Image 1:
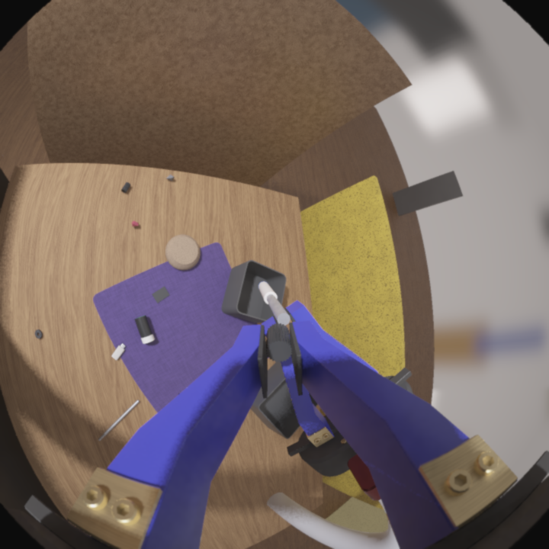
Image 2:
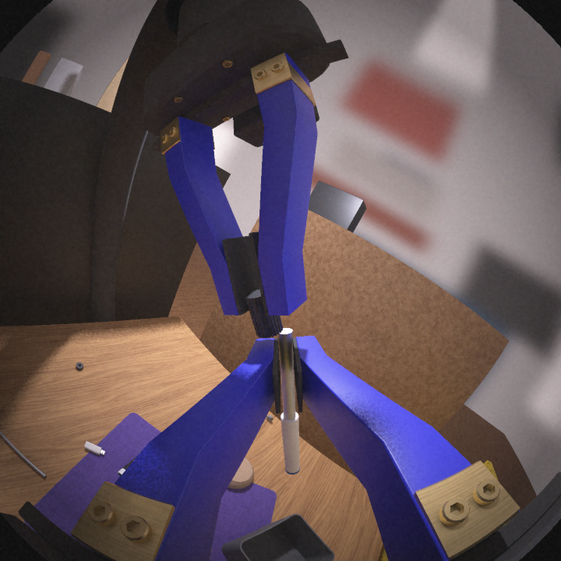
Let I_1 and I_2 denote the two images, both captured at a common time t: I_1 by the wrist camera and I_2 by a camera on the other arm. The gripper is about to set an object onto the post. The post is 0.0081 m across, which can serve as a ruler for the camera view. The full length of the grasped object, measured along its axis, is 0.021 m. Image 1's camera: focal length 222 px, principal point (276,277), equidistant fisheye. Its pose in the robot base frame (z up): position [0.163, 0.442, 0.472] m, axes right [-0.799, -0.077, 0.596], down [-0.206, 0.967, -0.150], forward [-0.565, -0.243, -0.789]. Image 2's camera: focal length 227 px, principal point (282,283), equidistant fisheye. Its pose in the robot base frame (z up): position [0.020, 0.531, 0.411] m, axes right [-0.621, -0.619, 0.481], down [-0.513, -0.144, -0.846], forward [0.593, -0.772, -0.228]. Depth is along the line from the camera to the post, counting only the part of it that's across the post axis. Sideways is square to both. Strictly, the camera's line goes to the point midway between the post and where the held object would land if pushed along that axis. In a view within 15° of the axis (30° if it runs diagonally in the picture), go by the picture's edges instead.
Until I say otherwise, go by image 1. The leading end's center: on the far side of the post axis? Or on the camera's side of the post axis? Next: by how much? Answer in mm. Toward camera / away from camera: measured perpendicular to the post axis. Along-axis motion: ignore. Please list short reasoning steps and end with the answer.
Image 1: leading end at (278,333), post at (283,319)
Image 2: leading end at (269,331), post at (284,330)
Let g be the gap along the axis, d the offset away from image 1's camera, and s the offset to the right in image 1
s ≈ -7.1 mm
In image 1 it looks 5.4 mm out along the axis: 0.35 g + 0.94 d + 0.07 s = 5.4
In image 2 it looks 0.1 mm out along the axis: 0.91 g - 0.4 d - 0.04 s = 0.1
Solving: g = 2.2 mm, d = 5.5 mm
Final answer: 5.5 mm to the far side
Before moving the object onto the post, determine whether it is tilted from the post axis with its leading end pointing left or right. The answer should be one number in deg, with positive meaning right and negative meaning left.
10
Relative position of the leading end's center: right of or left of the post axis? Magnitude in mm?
7.1 mm left
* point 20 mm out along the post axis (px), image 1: (290,330)
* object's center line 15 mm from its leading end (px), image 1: (278,345)
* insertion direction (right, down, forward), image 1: [-0.15, -0.11, 0.98]
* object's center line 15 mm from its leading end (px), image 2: (262,304)
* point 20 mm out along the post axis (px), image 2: (282,294)
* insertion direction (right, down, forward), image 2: [0.05, 0.98, 0.21]
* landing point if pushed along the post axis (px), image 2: (270,335)
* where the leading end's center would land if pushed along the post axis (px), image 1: (277,331)
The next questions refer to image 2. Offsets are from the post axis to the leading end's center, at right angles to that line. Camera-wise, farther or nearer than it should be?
Nearer
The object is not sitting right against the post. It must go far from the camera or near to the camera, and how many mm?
Far from the camera, by 4.4 mm.
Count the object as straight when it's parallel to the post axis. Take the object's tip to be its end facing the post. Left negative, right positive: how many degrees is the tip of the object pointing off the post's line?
10°
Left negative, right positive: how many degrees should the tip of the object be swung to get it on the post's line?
-10°
